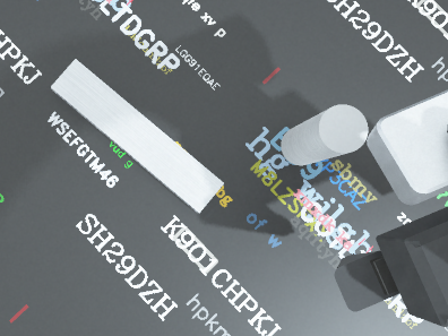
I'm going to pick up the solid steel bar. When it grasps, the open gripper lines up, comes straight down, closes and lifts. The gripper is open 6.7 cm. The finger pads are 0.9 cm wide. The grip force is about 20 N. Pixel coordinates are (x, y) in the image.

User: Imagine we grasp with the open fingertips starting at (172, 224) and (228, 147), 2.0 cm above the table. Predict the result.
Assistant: The fingers miss it, and close on air.
